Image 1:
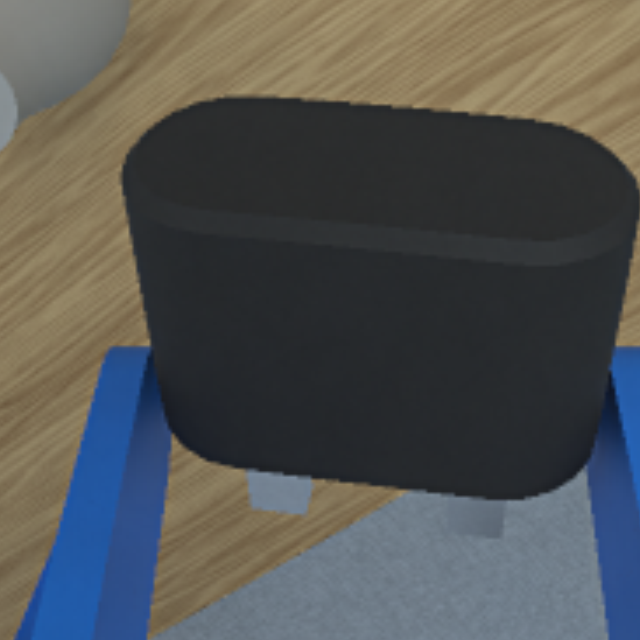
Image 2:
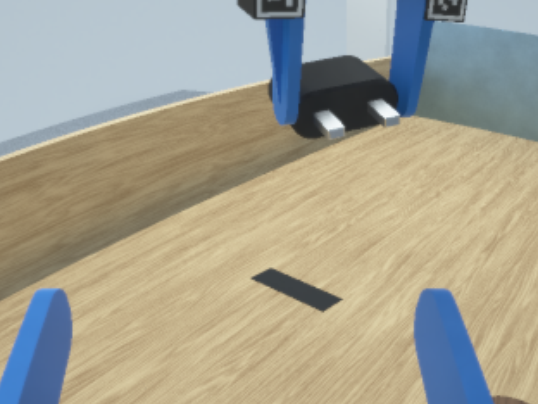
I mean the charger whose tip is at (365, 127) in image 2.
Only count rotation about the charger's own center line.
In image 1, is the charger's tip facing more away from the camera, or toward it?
Away

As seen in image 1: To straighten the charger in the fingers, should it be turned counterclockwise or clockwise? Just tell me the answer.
Counterclockwise

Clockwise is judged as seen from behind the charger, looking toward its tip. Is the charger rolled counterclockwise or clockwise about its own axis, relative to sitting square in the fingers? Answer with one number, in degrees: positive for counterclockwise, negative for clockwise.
-9

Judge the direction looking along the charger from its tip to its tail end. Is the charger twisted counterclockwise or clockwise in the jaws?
Counterclockwise
